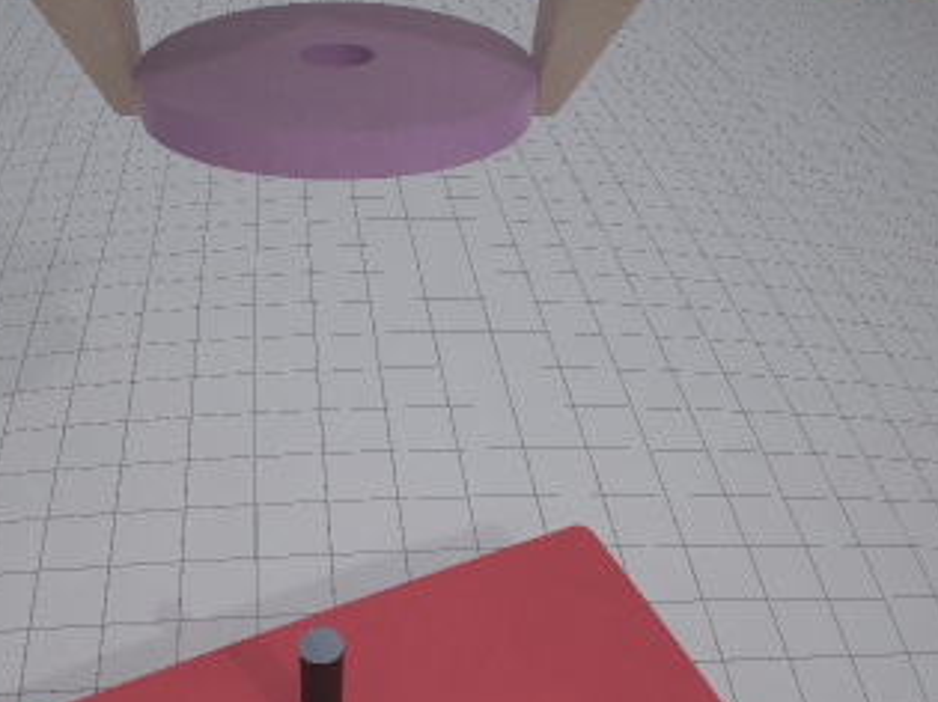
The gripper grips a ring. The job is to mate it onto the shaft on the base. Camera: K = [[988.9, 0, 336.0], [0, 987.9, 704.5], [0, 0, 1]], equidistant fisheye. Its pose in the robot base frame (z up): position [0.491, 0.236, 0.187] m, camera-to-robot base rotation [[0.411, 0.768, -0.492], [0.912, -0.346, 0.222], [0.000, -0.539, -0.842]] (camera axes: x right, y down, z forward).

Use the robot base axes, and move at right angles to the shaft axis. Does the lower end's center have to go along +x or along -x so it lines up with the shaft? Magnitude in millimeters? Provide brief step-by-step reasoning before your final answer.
Move right ≈ -2.7 mm, along [0.40, 0.92, 0.00]
Move farther from the camera ≈ -10.1 mm, along [-0.92, 0.40, 0.00]
x: -2.7 × 0.4 + -10.1 × -0.92 = 8.2 mm
Answer: +x, 8.2 mm
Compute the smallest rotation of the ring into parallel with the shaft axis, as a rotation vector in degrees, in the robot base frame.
[0, 0, 0]
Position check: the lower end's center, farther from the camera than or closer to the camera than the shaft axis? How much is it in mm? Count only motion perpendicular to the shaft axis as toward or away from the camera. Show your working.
Lower end at [336, 97], shaft at [320, 645]
Gap along the axis ≈ 88.3 mm
Pushed straight on, it lands at [336, 597]
Its miss has a component of 47.6 px farther from the camera
Scale that way ≈ 4.73 px/mm
Offset = 47.6 / 4.73 = 10.1 mm
Answer: Farther, 10.1 mm
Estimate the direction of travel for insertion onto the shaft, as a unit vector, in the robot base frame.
[0.00, 0.00, -1.00]
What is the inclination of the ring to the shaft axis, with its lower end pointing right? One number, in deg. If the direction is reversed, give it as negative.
0
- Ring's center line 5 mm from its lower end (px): [336, 57]
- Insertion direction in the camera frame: [0.00, 0.54, 0.84]
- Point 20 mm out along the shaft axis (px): [319, 565]
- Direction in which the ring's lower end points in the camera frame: [0.00, 0.54, 0.84]
